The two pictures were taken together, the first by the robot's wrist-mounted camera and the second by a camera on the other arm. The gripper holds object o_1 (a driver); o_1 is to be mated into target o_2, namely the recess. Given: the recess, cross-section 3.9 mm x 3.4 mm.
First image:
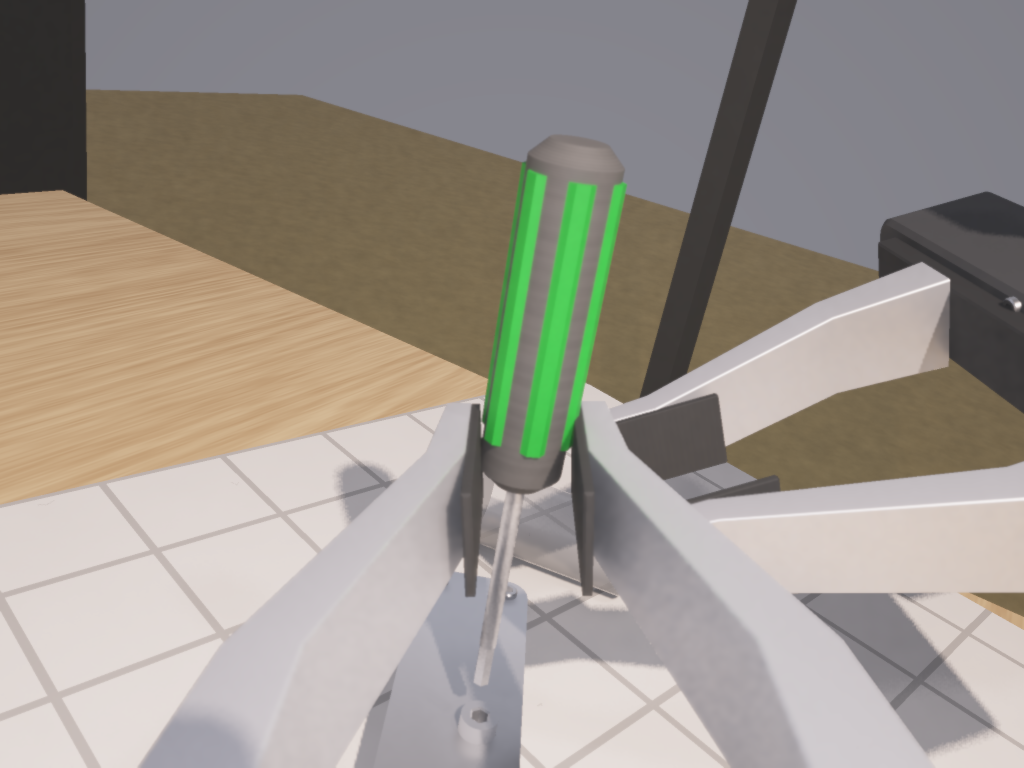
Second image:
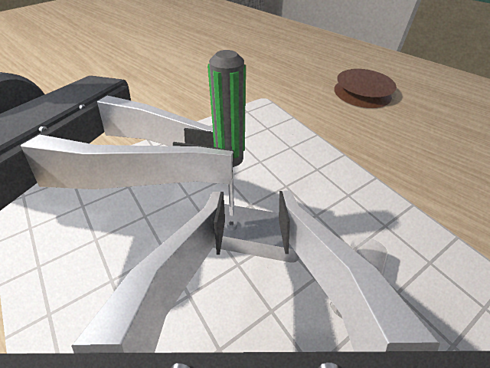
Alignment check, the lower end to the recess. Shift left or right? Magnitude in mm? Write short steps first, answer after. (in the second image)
Lower end at (231, 214), recess at (231, 223)
Gap along the axis ≈ 9.0 mm
Pushed straight in, it lands at (232, 221)
Its miss has a component of 0.7 px right
Scale that way ≈ 1.36 px/mm
Offset = 0.7 / 1.36 = 0.5 mm
Answer: left, 0.5 mm
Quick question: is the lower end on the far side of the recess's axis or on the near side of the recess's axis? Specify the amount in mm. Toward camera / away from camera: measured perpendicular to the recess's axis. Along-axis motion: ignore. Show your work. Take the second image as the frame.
The second image: lower end at (231, 214), recess at (231, 223)
The first image: lower end at (480, 681), recess at (480, 714)
Let g be the gap along the axis, d the offset away from the second image's camera, and s the offset to the right in the second image
s ≈ 0.5 mm
In the second image it looks 6.2 mm out along the axis: 0.57 g + 0.82 d = 6.2
In the first image it looks 6.4 mm out along the axis: 0.71 g - 0.24 d + 0.66 s = 6.4
Solving: g = 9.0 mm, d = 1.3 mm
Answer: far side, 1.3 mm
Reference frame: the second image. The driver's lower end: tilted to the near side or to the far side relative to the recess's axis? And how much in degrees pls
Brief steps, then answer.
If it were straight, the driver would be seen about 37° from end-on
It's seen about 39° from end-on
Its rear end leans 39 - 37 = 2° to the far side, so its lower end points to the near side
Answer: near side, 2 deg
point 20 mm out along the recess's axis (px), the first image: (496, 641)
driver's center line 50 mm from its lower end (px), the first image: (518, 476)
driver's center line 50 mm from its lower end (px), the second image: (230, 161)
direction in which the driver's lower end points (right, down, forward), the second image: [-0.02, 0.70, 0.72]
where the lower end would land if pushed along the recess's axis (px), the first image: (473, 713)
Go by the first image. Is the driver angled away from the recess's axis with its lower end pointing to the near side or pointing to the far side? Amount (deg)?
far side, 1 deg
